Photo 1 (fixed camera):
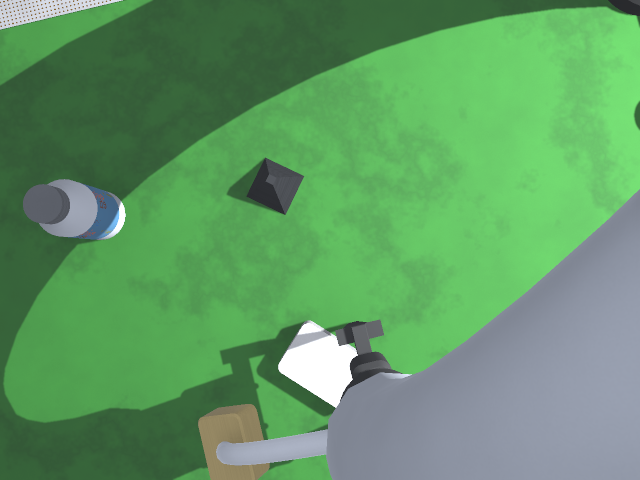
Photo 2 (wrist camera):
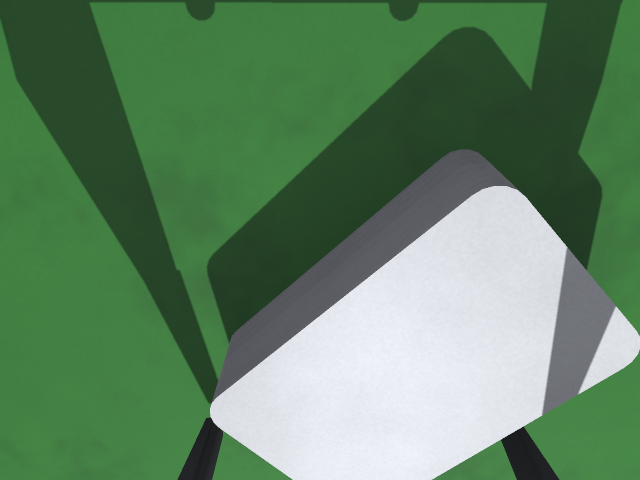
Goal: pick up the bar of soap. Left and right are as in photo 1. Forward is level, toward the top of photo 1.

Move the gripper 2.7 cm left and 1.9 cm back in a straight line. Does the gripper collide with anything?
Yes.
